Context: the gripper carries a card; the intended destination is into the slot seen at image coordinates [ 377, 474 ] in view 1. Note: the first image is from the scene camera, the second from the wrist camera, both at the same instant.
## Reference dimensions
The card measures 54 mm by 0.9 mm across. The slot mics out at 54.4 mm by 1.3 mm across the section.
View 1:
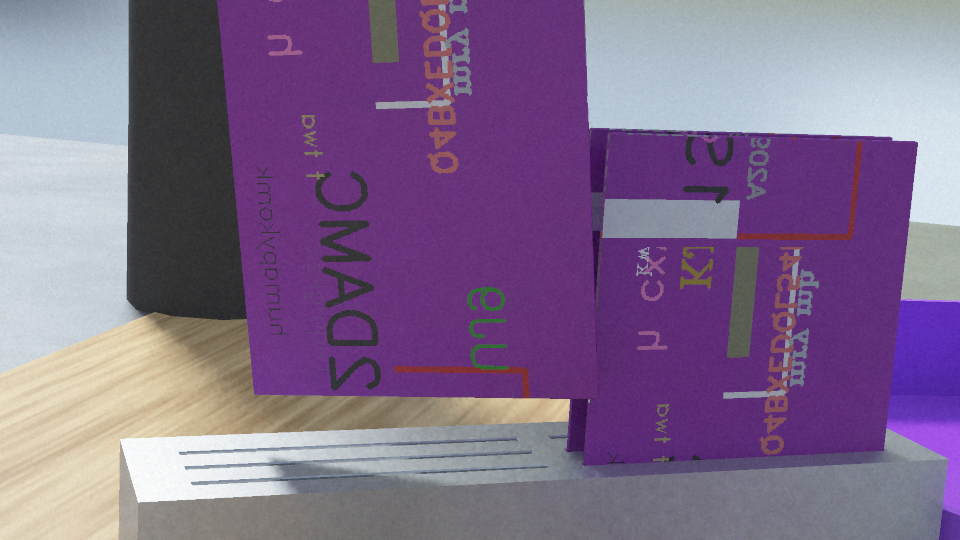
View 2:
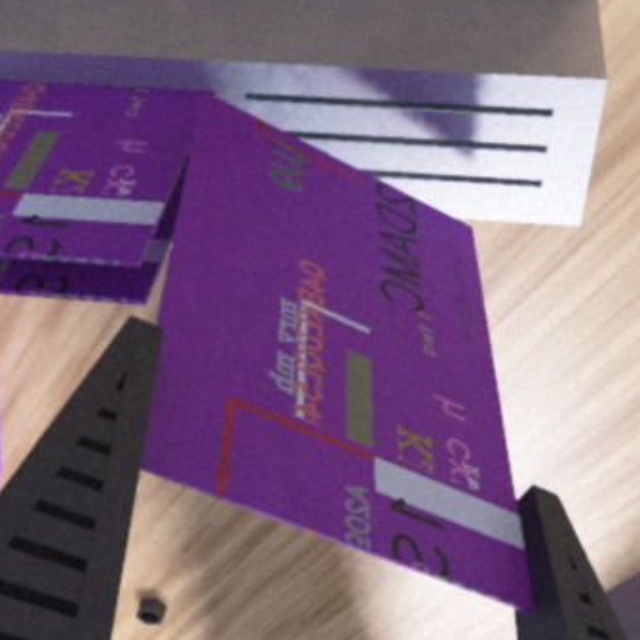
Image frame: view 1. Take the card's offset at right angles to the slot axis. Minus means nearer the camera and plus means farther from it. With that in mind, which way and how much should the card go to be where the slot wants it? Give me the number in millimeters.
-8.3 mm

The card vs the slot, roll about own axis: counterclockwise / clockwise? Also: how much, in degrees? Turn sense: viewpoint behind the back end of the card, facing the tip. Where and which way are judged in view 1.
30° clockwise

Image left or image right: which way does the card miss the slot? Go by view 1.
Image right

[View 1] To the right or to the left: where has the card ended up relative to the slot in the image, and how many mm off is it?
To the right, 6.1 mm

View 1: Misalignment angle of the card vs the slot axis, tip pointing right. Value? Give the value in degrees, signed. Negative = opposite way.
6

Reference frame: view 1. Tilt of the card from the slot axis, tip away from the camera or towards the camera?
away
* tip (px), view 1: [422, 396]
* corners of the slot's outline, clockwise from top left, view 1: [199, 481], [540, 464], [543, 467], [200, 484]
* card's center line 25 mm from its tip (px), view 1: [412, 236]
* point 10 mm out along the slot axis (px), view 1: [380, 409]
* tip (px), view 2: [343, 163]
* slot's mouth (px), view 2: [396, 105]
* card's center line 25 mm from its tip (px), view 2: [343, 244]
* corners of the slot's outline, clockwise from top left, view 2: [250, 94], [546, 109], [545, 116], [250, 100]
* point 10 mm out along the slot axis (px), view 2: [391, 133]
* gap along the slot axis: 9.9 mm
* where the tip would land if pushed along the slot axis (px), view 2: [349, 134]
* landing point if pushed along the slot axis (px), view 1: [419, 458]

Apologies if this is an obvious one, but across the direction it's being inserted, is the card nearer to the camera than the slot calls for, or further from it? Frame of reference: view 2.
further

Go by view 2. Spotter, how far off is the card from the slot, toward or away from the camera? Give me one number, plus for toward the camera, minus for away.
-7.5 mm
